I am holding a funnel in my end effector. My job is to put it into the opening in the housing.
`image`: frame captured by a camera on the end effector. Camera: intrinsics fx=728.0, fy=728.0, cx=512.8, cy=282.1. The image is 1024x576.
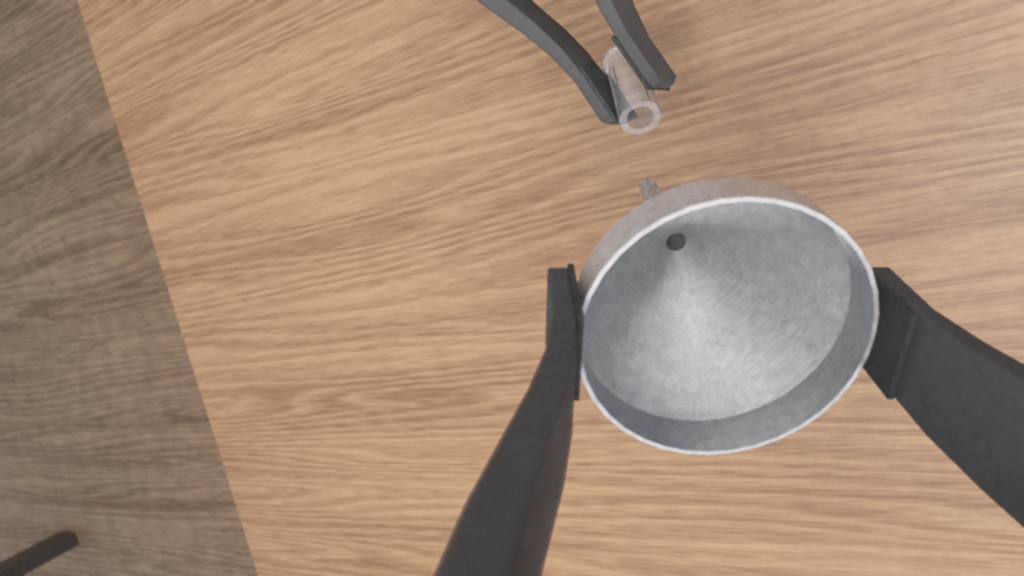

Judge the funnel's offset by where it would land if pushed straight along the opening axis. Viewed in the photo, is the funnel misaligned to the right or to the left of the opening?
Left

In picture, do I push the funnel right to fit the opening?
Yes

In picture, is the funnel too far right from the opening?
No

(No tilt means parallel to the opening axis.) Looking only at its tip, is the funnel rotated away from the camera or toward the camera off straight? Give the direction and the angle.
Away from the camera, 24°

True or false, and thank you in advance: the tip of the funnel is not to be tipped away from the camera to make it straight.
True

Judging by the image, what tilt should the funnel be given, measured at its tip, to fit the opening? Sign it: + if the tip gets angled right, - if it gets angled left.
5°

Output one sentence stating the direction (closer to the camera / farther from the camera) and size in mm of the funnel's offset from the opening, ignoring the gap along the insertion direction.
The funnel is 1.3 mm closer to the camera.
